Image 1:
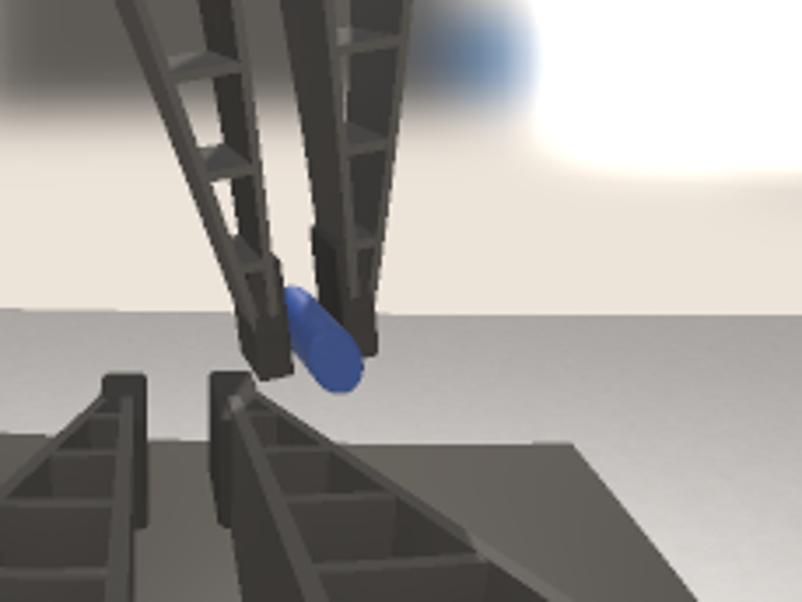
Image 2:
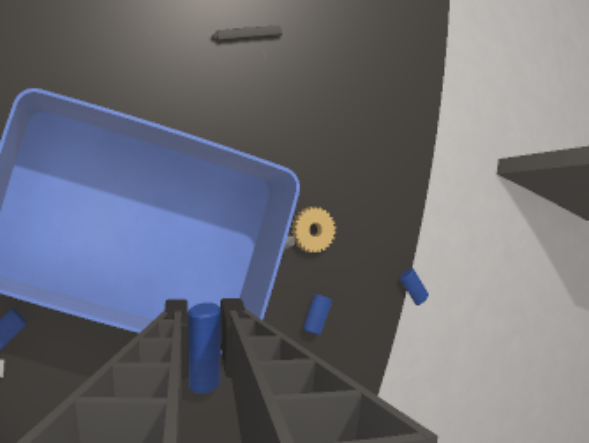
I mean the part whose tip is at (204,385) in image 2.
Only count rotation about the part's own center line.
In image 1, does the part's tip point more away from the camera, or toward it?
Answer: toward

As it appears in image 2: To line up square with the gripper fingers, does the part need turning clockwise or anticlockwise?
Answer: anticlockwise

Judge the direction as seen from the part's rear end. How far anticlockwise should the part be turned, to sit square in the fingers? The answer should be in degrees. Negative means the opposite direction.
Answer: 19
